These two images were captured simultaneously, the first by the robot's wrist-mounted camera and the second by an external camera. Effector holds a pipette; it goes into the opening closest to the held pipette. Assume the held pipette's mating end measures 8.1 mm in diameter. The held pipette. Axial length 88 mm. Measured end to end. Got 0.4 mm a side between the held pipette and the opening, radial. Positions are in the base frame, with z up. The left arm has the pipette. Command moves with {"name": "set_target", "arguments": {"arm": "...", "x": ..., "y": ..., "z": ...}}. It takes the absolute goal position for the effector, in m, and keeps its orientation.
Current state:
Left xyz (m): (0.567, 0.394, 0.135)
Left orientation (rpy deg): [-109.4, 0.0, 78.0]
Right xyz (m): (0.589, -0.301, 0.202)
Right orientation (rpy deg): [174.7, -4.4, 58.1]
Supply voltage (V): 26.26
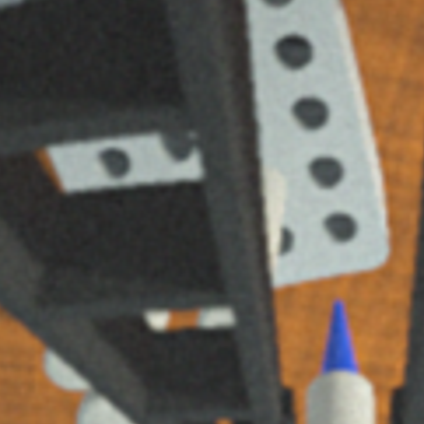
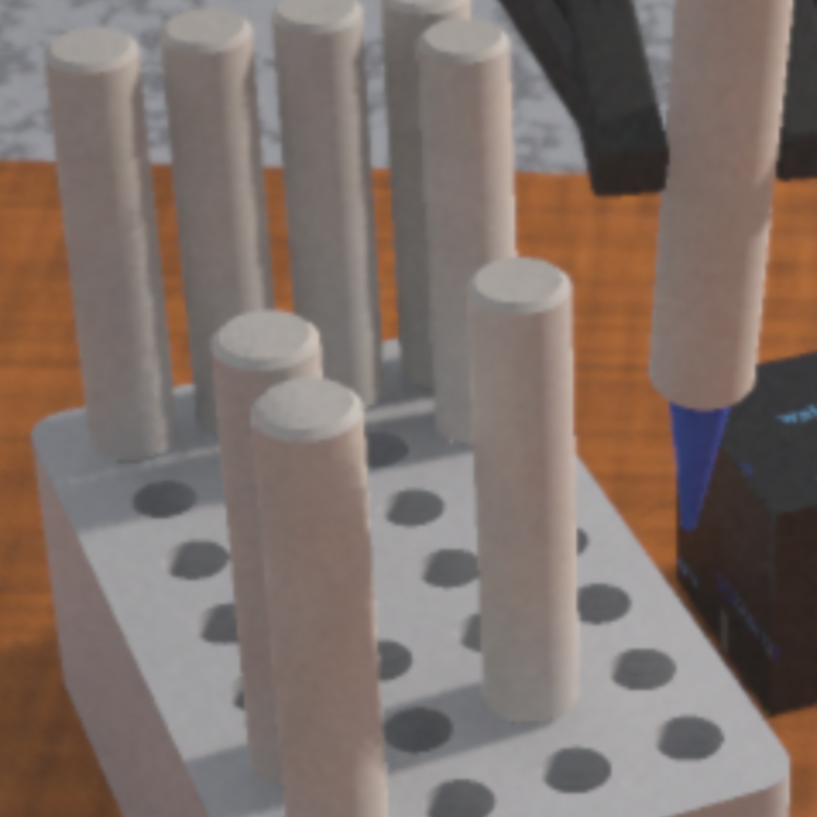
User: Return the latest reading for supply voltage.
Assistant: 26.26 V
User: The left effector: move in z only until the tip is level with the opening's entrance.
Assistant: {"name": "set_target", "arguments": {"arm": "left", "x": 0.567, "y": 0.394, "z": 0.101}}
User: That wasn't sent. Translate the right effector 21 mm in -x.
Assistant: {"name": "set_target", "arguments": {"arm": "right", "x": 0.568, "y": -0.301, "z": 0.202}}
